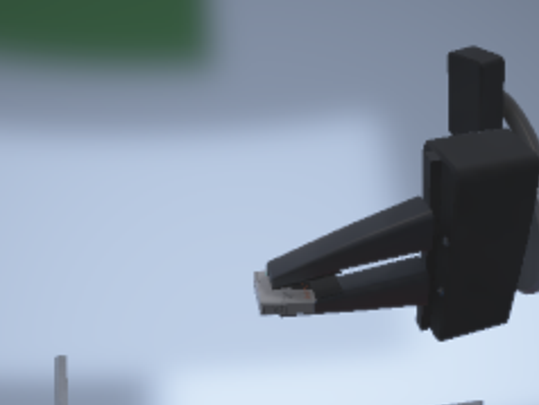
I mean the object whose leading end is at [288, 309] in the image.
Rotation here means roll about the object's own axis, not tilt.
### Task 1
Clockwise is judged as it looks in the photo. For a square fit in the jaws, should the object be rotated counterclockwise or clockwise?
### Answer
counterclockwise
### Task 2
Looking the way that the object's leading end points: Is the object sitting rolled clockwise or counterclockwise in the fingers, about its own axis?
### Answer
counterclockwise
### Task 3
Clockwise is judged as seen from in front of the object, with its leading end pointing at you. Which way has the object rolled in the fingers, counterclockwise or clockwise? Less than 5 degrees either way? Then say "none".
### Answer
clockwise
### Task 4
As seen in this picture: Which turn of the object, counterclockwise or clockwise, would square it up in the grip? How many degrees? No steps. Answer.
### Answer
14 degrees counterclockwise
